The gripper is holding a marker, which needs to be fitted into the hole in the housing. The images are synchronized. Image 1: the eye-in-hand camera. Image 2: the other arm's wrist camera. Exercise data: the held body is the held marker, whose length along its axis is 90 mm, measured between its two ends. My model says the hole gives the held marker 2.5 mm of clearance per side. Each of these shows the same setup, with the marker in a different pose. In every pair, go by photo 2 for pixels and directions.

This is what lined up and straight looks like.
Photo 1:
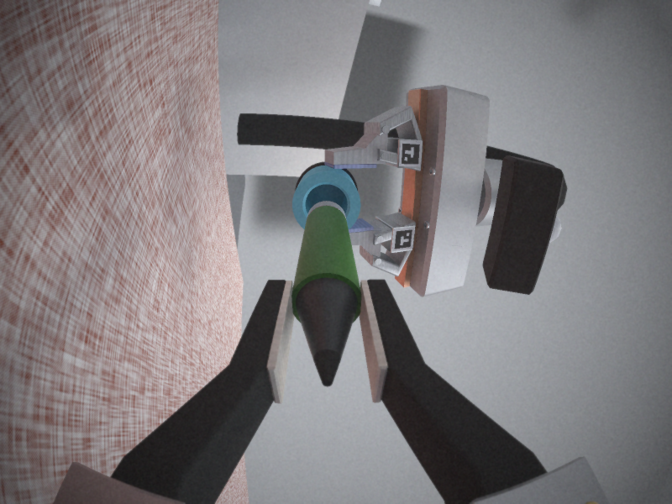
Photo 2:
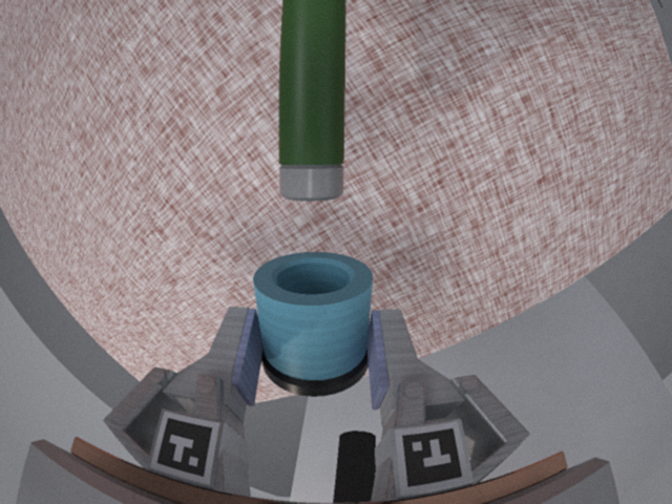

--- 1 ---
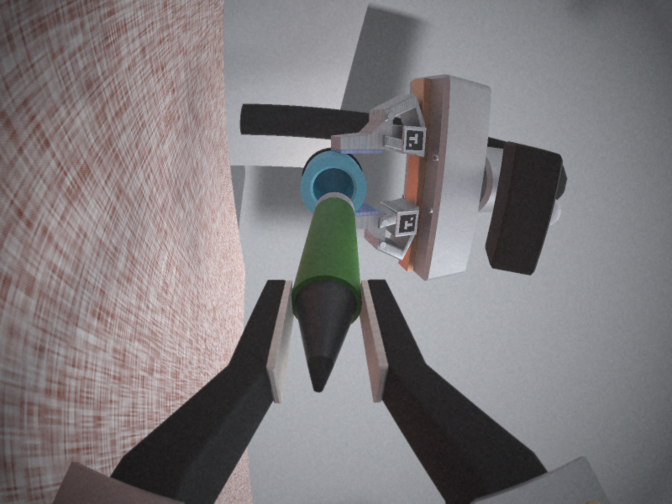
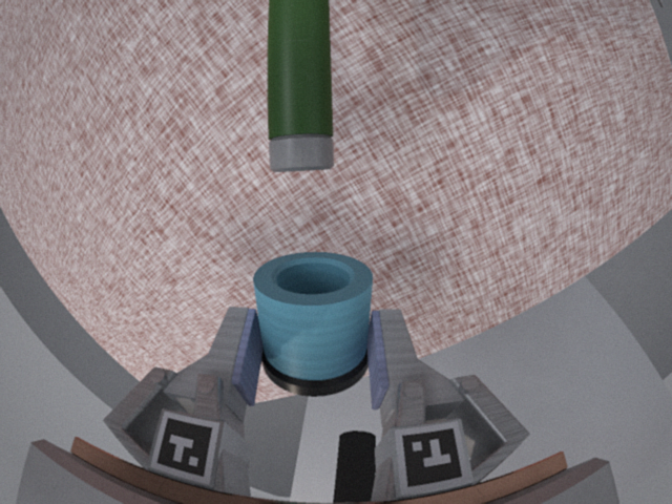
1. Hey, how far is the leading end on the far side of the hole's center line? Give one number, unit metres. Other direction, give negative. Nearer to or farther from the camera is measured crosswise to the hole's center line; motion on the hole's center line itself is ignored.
0.0004
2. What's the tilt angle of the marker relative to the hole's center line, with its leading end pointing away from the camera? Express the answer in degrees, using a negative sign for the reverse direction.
-4
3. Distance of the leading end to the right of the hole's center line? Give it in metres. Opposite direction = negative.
-0.0025
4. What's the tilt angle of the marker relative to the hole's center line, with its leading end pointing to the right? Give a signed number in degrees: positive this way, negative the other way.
2
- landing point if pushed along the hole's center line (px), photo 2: (304, 273)
